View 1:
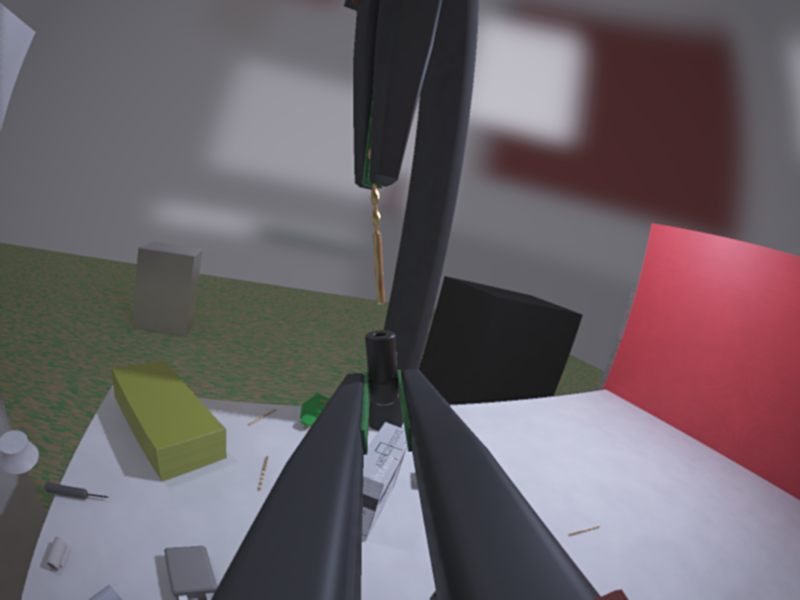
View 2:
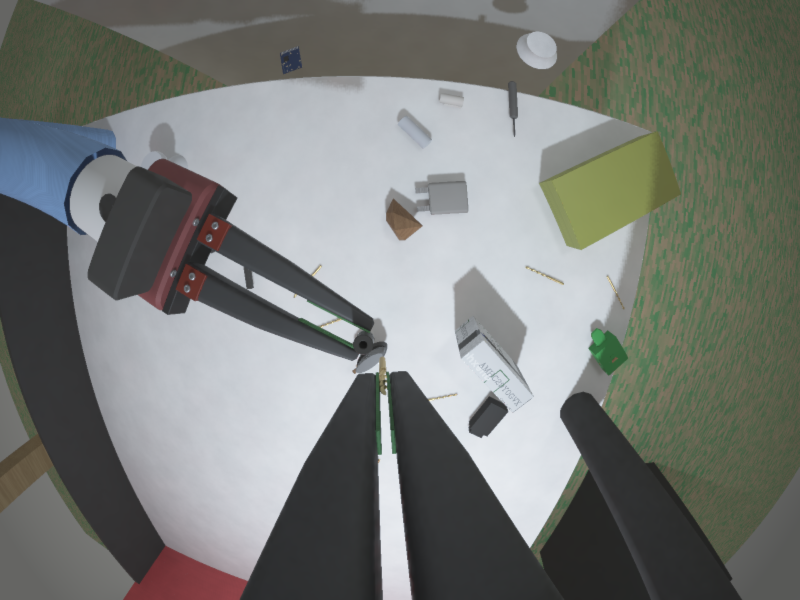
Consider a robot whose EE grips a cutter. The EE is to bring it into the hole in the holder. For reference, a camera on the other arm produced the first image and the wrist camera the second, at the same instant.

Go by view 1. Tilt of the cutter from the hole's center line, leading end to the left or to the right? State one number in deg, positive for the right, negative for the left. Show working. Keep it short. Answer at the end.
Leading end at [380, 303]
30 mm back along its center line: [376, 224]
If it were straight, that would be at [376, 224]
The difference has a component of 0.0 px to the right
At about 2.67 px/mm, that's 0.0 / 2.67 = 0.0 mm
Its back end leans asin(0.0 / 30) = 0° that way
Final answer: 0

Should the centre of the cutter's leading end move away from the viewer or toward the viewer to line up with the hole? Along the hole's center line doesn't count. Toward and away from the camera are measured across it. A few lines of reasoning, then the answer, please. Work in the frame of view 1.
Leading end at [380, 303], hole at [379, 334]
Gap along the axis ≈ 8.8 mm
Pushed straight in, it lands at [382, 325]
Its miss has a component of 9.1 px away from the viewer
Scale that way ≈ 0.76 px/mm
Offset = 9.1 / 0.76 = 12.0 mm
Final answer: Toward

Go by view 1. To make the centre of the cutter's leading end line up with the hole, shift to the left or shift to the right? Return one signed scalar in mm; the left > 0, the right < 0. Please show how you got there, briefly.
Leading end at [380, 303], hole at [379, 334]
Gap along the axis ≈ 8.8 mm
Pushed straight in, it lands at [382, 325]
Its miss has a component of 3.1 px to the right
Scale that way ≈ 2.67 px/mm
Offset = 3.1 / 2.67 = 1.2 mm
Final answer: 1.2
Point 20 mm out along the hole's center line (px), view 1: [376, 278]
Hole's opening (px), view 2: [363, 344]
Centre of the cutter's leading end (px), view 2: [382, 359]
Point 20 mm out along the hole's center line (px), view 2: [360, 350]
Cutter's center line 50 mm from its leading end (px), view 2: [383, 384]
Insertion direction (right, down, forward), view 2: [-0.06, 0.00, 1.00]
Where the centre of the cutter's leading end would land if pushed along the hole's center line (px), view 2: [382, 356]
